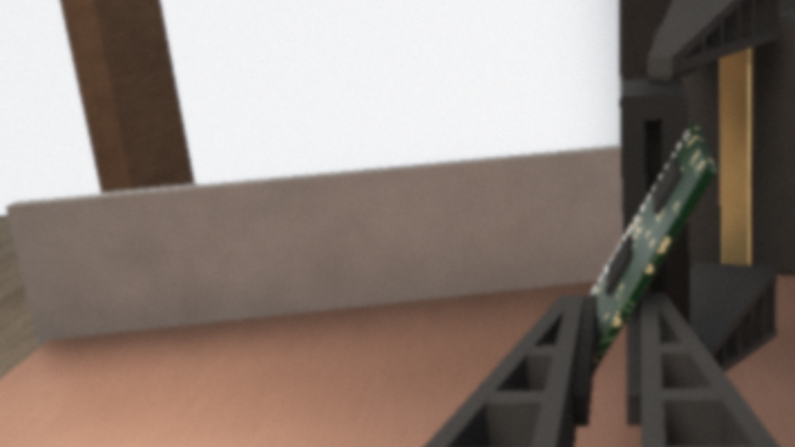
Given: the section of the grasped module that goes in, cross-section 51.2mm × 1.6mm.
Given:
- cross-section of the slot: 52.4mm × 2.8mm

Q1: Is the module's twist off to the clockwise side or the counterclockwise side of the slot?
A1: clockwise
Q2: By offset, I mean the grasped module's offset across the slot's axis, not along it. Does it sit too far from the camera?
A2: No.
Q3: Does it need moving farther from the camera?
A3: Yes.
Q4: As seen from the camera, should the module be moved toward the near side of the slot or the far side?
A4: far
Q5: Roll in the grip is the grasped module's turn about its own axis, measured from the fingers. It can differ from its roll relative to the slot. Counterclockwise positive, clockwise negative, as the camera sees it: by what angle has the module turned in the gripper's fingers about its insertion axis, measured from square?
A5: -31°
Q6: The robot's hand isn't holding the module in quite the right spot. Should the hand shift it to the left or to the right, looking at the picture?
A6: It should shift it to the right.
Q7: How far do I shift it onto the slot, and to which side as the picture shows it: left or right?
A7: 6.8 mm to the right
